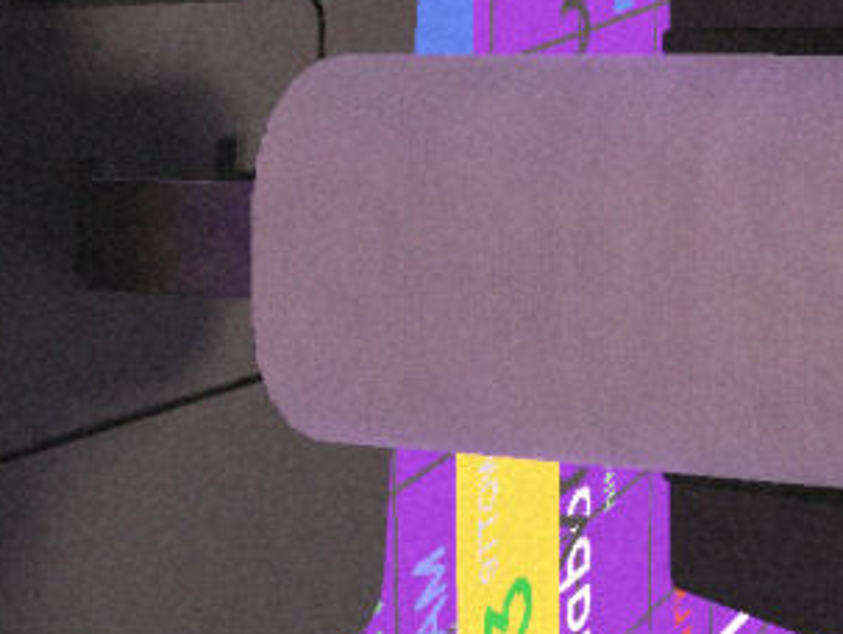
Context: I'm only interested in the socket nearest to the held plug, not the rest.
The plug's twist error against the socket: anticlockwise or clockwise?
The twist error is clockwise.
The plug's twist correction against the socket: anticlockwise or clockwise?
The twist correction is anticlockwise.
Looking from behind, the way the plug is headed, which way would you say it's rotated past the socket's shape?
Clockwise.
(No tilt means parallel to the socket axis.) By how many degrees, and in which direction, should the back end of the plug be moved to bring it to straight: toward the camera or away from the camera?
6°, away from the camera
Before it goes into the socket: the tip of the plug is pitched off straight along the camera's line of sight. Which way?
Away from the lens
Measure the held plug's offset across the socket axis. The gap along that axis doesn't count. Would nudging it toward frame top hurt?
No
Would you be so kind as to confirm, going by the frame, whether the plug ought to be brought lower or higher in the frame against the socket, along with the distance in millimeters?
Higher, 1.2 mm
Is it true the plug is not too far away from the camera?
Yes
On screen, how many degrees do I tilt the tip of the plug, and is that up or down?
5°, up
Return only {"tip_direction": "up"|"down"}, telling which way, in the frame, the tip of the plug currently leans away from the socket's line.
{"tip_direction": "down"}
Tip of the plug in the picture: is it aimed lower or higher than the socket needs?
lower
